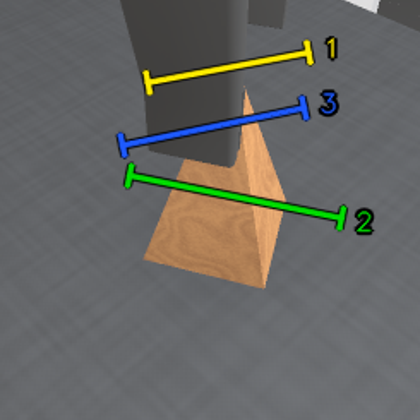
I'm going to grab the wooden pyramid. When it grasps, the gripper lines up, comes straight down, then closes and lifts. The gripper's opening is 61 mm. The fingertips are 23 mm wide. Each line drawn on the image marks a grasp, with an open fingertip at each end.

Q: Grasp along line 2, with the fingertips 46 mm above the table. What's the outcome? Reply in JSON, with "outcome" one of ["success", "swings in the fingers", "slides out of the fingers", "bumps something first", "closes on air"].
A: {"outcome": "closes on air"}
